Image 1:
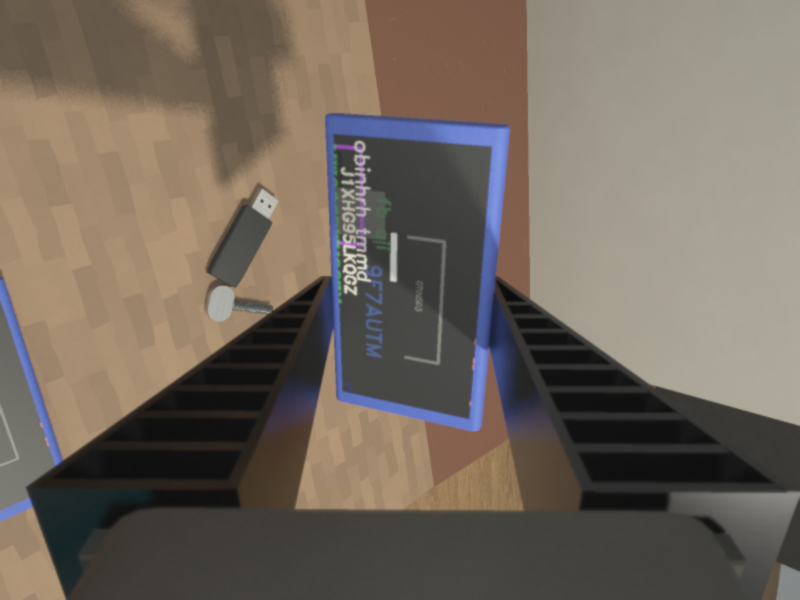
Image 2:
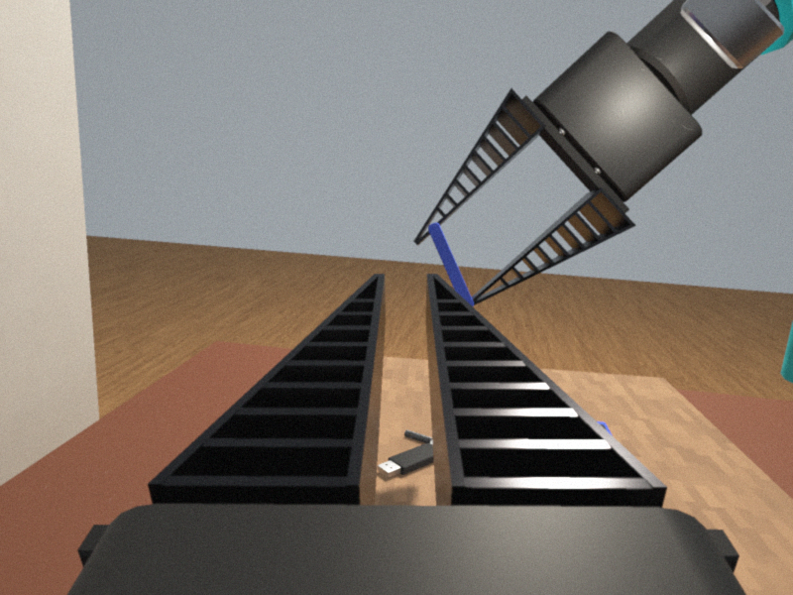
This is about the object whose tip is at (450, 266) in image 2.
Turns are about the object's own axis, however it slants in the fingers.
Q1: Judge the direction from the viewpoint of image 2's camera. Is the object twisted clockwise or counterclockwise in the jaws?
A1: clockwise
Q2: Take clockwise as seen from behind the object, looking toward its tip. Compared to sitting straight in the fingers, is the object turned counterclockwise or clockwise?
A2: counterclockwise
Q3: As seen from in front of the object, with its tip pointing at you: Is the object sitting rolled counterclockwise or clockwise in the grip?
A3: clockwise
